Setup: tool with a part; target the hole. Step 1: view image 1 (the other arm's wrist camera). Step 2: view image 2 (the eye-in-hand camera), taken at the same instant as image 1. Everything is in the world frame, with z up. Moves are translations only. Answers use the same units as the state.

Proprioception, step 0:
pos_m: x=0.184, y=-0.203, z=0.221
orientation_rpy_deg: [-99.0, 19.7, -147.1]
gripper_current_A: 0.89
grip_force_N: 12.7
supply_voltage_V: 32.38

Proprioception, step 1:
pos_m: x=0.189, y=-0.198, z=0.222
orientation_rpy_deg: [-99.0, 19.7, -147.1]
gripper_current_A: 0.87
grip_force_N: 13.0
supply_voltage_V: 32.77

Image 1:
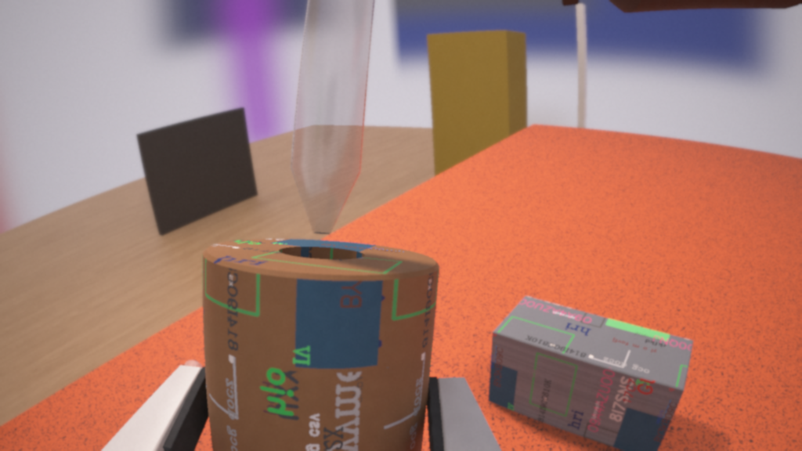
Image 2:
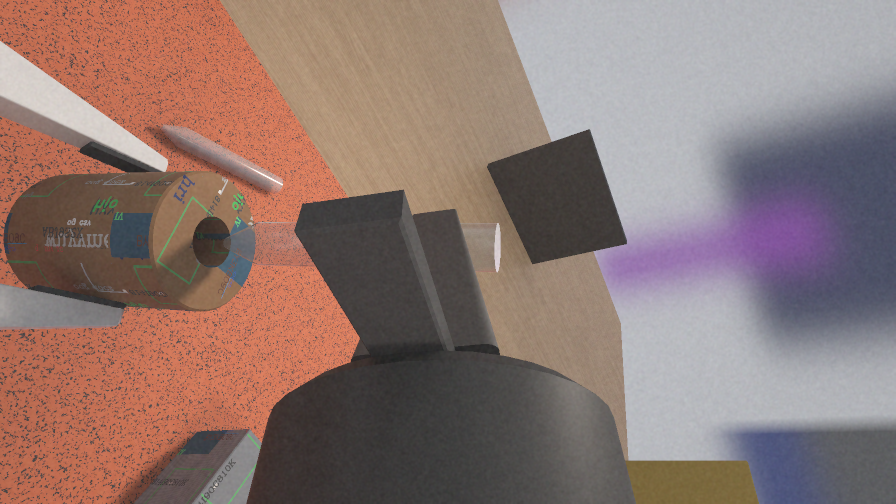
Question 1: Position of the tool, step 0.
x=0.184, y=-0.203, z=0.221
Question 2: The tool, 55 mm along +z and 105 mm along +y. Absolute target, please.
x=0.189, y=-0.093, z=0.277
